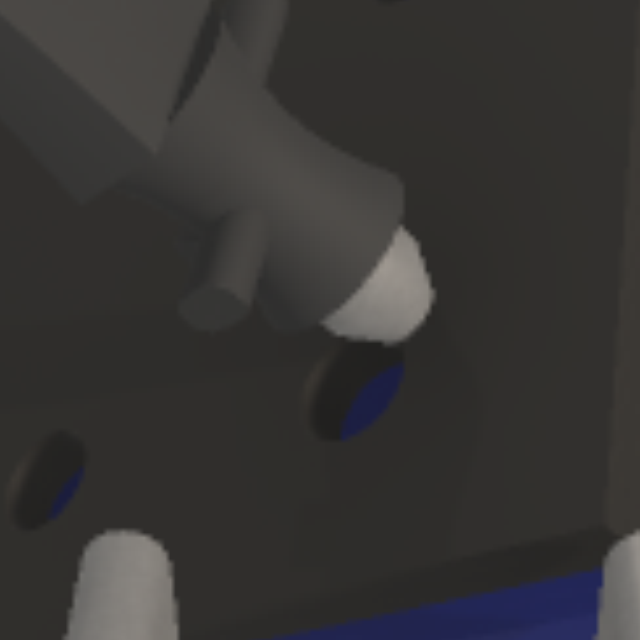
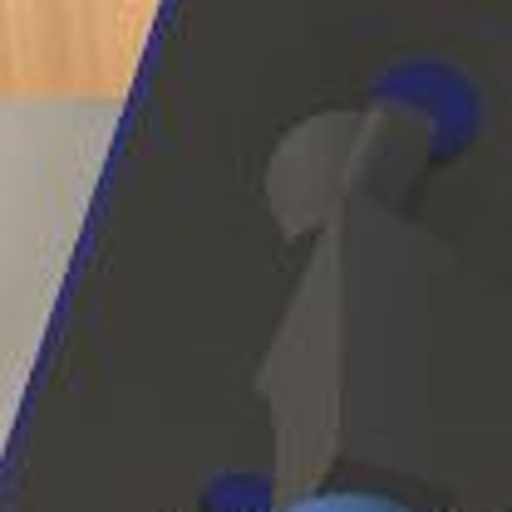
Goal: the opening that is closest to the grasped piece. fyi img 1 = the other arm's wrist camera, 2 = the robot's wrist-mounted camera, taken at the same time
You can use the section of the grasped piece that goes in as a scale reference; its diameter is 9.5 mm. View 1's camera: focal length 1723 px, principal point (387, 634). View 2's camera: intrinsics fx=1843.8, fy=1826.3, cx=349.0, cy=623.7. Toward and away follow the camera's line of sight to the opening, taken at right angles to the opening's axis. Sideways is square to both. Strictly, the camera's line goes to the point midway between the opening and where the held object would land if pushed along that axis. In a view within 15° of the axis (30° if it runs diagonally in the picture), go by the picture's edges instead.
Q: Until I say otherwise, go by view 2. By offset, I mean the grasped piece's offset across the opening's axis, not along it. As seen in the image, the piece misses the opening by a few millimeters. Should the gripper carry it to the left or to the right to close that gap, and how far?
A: To the right, 6 mm
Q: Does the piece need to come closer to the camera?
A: Yes.
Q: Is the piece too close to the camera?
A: No.
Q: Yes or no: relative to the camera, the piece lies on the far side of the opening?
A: Yes
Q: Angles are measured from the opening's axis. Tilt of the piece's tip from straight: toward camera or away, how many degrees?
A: Toward, 8°
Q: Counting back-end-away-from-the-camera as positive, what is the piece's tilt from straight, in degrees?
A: 8 degrees
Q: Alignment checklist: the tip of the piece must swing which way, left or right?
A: right
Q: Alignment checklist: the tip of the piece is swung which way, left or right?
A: left
